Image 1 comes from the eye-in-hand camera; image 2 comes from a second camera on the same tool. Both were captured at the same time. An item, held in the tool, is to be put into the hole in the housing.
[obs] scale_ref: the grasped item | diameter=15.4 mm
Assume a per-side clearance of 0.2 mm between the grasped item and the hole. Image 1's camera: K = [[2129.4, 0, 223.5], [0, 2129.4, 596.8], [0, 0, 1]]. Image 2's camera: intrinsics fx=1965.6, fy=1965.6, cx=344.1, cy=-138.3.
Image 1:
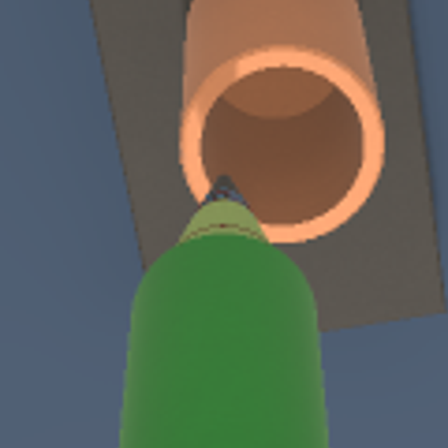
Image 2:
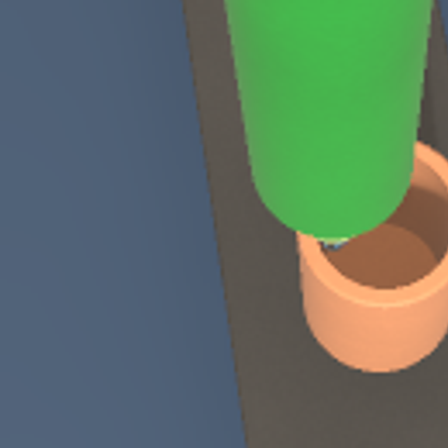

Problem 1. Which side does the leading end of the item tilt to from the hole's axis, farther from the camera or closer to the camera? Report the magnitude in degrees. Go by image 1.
0°
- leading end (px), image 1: (224, 181)
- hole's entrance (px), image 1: (282, 147)
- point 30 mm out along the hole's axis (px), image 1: (290, 263)
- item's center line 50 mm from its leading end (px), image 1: (224, 402)
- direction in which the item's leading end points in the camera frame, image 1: [0.00, -0.51, 0.86]
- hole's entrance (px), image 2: (384, 218)
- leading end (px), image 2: (334, 245)
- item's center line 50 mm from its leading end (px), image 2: (331, 108)
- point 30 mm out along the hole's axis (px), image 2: (390, 140)
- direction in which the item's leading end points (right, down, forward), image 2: [0.00, 0.42, 0.91]
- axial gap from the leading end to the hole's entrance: 0.6 mm
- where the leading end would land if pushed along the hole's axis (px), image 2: (334, 246)
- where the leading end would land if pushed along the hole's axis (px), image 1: (224, 179)
